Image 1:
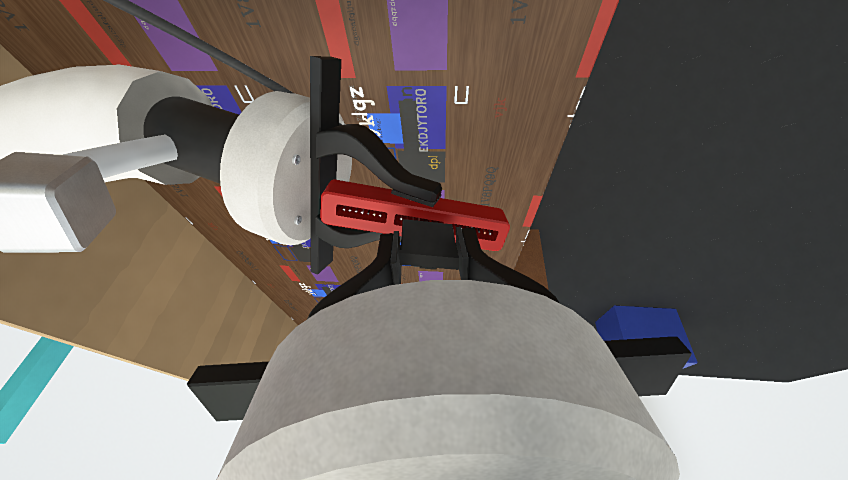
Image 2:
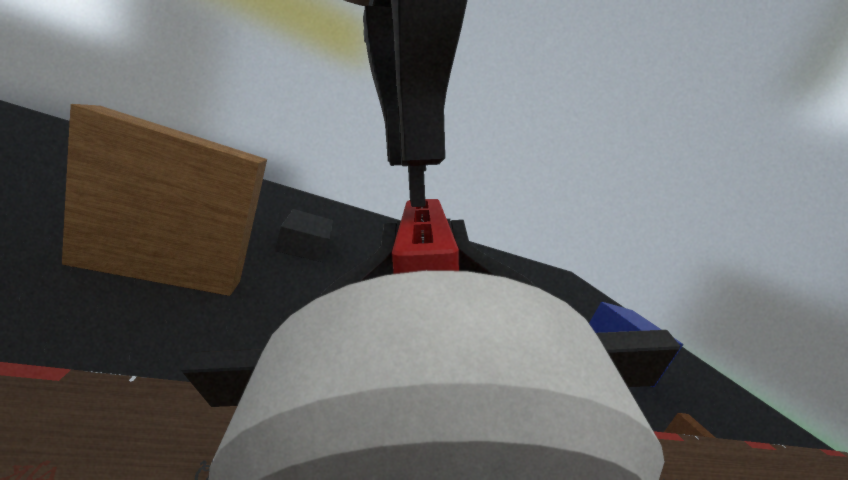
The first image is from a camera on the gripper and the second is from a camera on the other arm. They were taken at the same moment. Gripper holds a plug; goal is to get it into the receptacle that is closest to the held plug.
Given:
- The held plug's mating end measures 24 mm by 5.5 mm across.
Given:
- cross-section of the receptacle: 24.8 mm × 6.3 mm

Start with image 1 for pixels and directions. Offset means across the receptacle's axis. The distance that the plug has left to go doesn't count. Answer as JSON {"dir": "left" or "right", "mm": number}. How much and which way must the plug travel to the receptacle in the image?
{"dir": "left", "mm": 4}

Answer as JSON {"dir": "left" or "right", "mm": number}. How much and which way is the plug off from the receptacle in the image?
{"dir": "right", "mm": 4}

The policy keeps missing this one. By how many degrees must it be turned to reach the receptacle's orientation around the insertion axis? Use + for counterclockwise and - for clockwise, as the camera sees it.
-3°

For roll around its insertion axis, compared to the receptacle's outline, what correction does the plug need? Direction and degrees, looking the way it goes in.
Clockwise 3°

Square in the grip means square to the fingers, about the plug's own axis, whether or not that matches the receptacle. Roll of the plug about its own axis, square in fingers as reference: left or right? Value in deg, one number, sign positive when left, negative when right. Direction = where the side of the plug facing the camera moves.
-11
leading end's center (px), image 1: (427, 226)
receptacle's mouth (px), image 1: (418, 223)
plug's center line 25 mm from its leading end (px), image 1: (429, 256)
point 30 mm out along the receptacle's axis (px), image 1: (418, 259)
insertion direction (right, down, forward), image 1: [0.00, -0.54, 0.84]
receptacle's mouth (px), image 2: (422, 215)
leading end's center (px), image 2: (417, 202)
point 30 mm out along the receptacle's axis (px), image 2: (418, 138)
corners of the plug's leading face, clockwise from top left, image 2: (409, 199), (421, 198), (425, 206), (411, 207)
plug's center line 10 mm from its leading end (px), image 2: (415, 178)
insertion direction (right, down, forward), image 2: [0.05, 0.96, 0.27]
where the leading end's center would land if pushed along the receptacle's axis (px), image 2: (417, 213)
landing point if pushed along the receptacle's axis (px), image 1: (426, 221)

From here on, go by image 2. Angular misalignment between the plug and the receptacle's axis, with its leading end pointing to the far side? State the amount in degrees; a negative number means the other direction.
-1

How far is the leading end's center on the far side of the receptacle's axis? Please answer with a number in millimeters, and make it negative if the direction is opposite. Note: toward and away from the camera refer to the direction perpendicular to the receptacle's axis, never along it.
4

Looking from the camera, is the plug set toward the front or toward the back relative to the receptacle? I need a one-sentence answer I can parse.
It is set toward the back.
